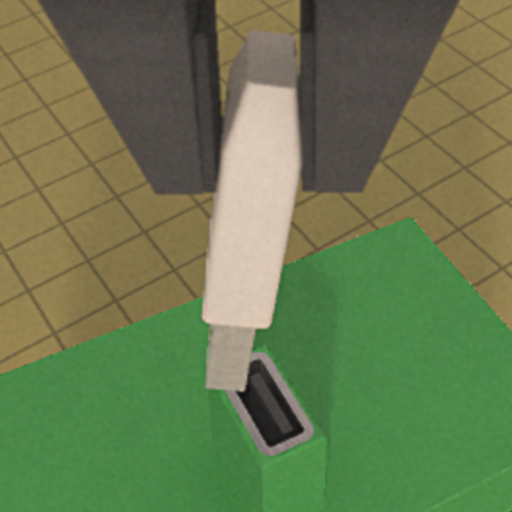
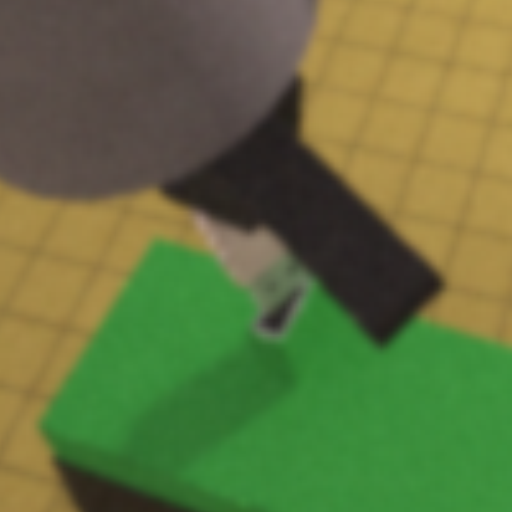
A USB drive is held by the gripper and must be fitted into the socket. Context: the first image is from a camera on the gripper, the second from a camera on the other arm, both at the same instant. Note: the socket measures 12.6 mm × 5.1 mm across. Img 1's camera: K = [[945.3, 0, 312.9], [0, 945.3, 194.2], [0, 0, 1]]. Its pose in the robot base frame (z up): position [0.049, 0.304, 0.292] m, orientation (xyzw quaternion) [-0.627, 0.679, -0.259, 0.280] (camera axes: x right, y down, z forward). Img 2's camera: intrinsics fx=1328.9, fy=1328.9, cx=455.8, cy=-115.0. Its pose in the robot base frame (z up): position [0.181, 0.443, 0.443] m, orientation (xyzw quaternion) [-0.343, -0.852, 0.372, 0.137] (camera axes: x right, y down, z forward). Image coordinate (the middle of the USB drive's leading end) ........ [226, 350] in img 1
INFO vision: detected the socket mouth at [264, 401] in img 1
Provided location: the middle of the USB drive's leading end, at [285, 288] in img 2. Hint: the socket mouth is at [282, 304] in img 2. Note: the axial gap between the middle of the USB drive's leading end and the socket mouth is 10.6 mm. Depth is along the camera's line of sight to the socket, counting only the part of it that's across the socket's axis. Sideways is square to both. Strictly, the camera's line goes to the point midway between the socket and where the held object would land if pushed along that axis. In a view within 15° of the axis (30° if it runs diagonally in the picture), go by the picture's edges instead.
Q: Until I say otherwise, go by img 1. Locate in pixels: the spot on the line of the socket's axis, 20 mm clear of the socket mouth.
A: [260, 295]
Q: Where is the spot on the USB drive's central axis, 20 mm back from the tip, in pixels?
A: [246, 220]
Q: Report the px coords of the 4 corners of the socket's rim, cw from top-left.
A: [224, 372], [260, 357], [306, 431], [268, 449]
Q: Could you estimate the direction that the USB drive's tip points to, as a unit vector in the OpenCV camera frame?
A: [-0.16, 0.77, 0.62]
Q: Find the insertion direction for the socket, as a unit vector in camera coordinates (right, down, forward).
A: [-0.02, 0.73, 0.68]
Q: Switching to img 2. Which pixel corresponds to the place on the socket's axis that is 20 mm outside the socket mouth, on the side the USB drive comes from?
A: [263, 250]
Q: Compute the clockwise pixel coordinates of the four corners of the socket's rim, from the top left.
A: [285, 275], [306, 282], [279, 334], [257, 327]
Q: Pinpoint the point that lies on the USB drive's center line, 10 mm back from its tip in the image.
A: [269, 259]
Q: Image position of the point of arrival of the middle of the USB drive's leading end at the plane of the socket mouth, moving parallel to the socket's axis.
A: [294, 316]
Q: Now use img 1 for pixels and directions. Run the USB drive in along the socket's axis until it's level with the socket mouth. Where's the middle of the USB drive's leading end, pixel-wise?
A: [230, 403]
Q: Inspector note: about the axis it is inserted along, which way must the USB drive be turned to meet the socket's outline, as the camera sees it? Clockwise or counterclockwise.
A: counterclockwise
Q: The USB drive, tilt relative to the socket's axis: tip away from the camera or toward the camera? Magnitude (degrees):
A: 3.5° toward
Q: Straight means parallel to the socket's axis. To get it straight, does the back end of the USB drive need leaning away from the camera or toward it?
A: Toward the camera
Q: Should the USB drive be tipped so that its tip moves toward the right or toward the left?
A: Its tip should move toward the right.
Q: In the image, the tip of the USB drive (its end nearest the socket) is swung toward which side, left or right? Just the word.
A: left
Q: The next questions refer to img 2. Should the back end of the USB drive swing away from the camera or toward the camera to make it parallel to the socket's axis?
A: toward
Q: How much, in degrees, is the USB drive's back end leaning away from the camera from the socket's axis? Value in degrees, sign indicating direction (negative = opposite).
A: 6.5
